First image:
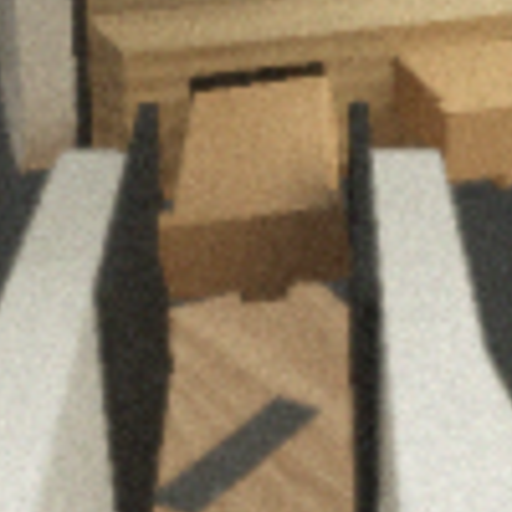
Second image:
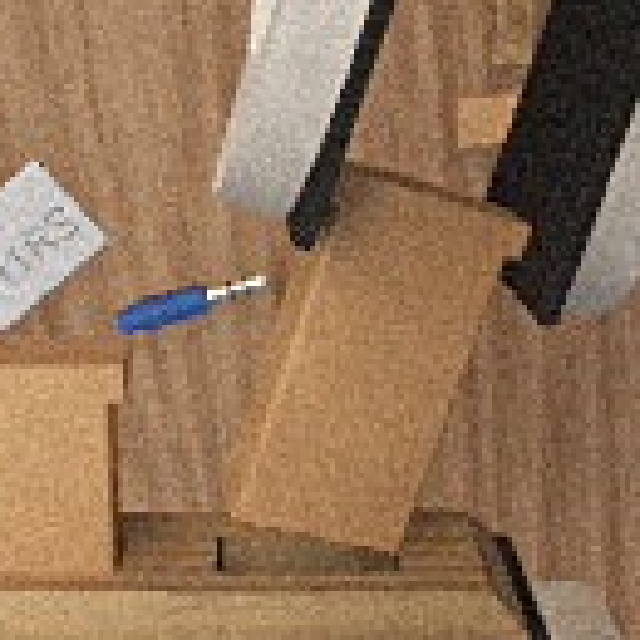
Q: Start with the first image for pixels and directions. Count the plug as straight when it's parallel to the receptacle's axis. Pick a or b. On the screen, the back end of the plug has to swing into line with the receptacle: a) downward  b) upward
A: b

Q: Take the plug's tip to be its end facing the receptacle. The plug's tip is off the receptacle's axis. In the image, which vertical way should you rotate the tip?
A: Down

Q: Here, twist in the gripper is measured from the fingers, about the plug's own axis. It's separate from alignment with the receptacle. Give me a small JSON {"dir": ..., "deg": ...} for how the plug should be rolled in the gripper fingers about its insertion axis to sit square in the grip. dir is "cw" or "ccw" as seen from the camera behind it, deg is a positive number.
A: {"dir": "cw", "deg": 9}

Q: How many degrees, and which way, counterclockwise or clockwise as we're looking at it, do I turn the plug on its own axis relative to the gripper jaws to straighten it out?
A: 9 degrees clockwise

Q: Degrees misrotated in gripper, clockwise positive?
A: -9°

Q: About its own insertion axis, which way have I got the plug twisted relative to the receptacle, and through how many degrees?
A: Counterclockwise, through 9 degrees.

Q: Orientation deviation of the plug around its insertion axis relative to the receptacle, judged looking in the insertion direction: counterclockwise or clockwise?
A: counterclockwise

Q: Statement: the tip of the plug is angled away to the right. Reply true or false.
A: true
